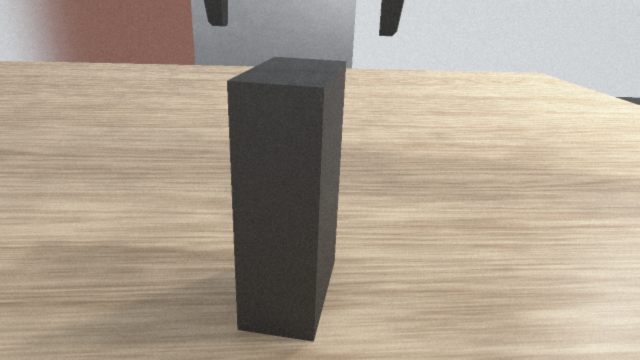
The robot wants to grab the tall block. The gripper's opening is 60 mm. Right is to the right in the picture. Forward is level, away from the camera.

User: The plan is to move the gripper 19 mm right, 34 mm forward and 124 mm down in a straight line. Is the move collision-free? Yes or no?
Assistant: No
